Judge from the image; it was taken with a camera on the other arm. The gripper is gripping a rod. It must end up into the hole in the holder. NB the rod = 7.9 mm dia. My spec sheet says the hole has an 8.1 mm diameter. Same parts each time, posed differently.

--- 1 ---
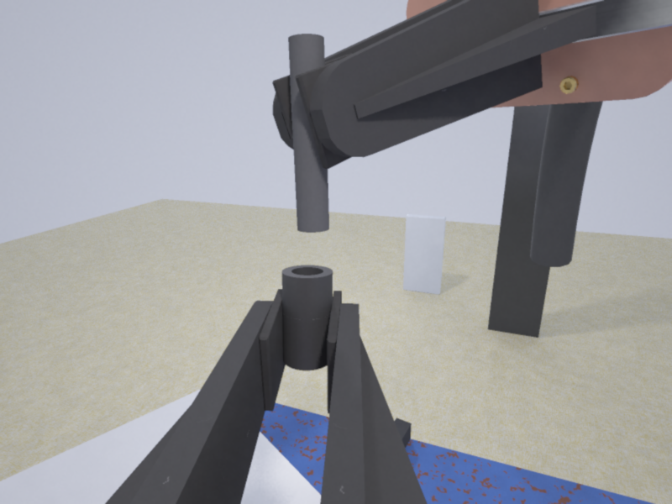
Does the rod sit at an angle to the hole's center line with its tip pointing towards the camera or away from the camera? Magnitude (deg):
3° away
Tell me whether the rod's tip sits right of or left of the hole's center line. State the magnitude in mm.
1.5 mm right
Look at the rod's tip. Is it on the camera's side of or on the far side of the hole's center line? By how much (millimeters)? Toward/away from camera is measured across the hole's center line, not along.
0.2 mm to the camera's side
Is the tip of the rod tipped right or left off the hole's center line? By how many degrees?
2° right
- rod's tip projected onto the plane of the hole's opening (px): (313, 271)
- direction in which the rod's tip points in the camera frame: [0.02, 0.97, 0.26]

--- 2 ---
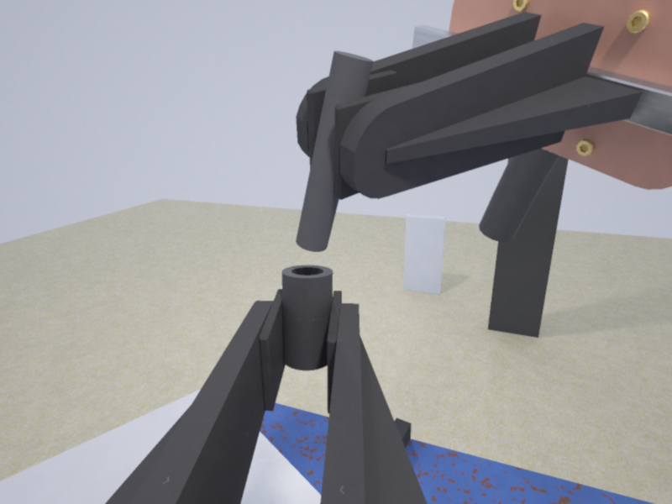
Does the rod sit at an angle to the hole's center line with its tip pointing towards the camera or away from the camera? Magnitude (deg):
19° away
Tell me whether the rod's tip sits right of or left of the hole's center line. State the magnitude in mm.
1.0 mm right
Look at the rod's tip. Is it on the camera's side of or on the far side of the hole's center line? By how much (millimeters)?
1.2 mm to the camera's side
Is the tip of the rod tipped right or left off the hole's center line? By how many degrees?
11° left
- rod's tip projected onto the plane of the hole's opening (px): (311, 272)
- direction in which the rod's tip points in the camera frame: [-0.22, 0.84, 0.50]

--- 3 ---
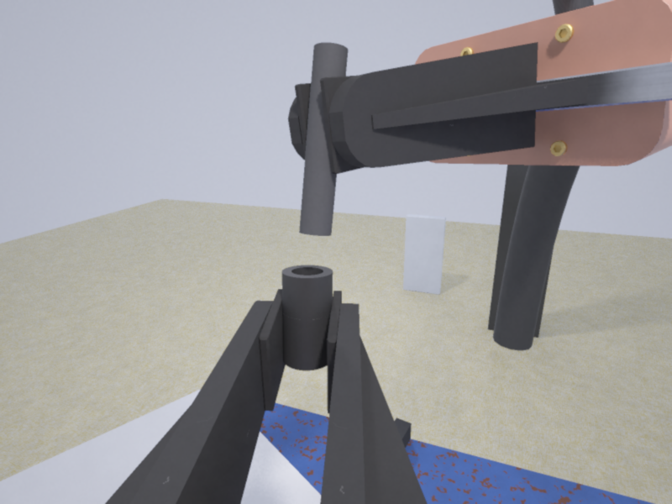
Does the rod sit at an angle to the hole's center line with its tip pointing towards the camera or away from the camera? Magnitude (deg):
3° towards
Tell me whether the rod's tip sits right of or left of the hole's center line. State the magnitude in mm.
1.9 mm right
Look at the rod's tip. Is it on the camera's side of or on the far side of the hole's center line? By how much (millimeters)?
1.0 mm to the camera's side
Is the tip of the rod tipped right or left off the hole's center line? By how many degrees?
5° left
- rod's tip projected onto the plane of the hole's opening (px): (315, 272)
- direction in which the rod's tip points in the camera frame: [-0.09, 0.98, 0.15]

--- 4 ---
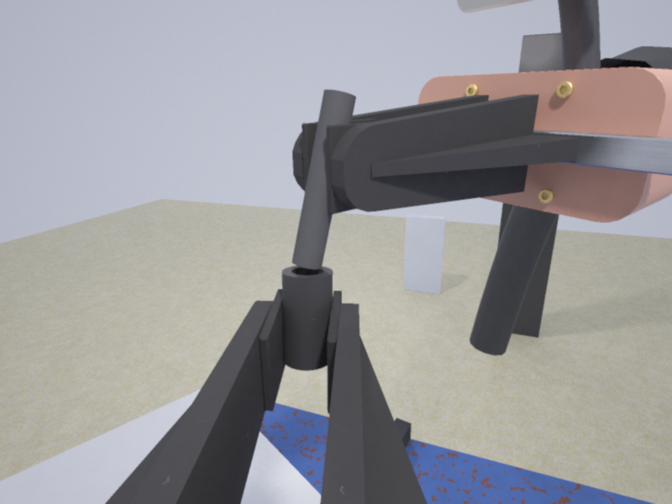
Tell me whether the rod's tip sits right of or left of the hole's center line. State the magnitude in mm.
0.2 mm left
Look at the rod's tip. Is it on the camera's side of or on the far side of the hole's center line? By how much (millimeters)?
3.4 mm to the far side
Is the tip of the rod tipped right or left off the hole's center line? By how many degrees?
11° left
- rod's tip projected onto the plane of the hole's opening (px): (306, 267)
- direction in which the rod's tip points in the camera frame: [-0.20, 0.96, 0.20]

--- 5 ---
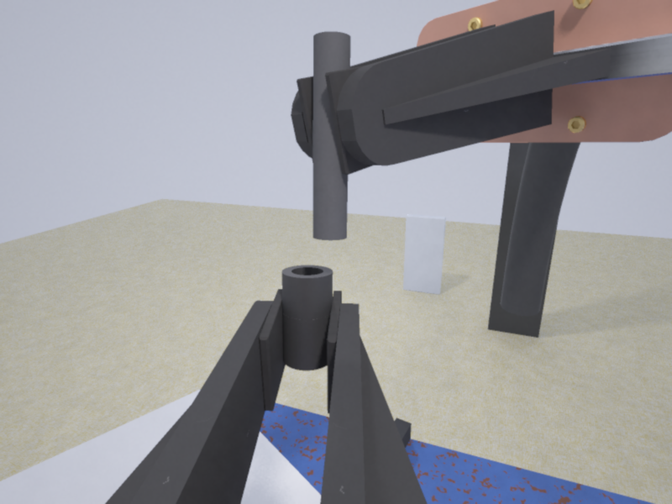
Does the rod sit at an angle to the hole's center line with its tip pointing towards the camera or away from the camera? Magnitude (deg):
0°
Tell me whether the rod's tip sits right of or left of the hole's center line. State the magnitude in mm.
5.3 mm right
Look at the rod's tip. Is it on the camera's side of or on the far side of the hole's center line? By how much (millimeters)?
6.4 mm to the camera's side
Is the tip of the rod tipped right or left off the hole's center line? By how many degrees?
0°
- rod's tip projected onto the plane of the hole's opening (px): (329, 278)
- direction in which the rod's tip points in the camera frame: [-0.01, 0.98, 0.21]

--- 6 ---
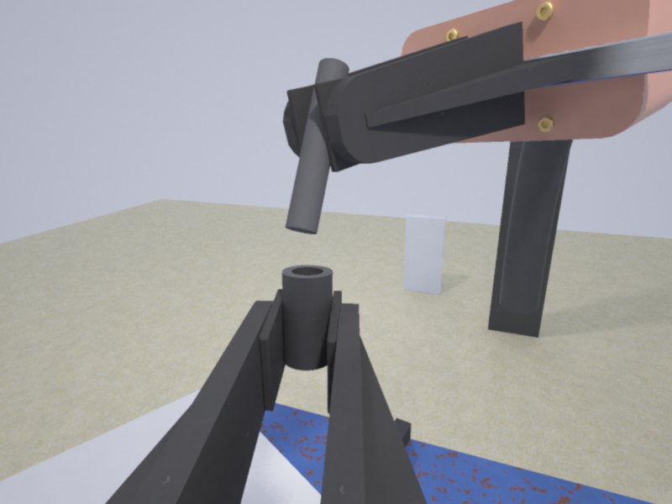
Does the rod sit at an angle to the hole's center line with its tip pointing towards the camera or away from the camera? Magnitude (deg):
17° towards
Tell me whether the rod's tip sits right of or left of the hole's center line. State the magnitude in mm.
1.6 mm left
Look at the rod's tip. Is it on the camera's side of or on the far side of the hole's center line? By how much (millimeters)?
1.2 mm to the camera's side
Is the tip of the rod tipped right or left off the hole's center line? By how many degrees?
11° left
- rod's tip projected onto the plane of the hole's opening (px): (301, 272)
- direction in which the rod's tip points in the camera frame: [-0.19, 0.98, -0.10]
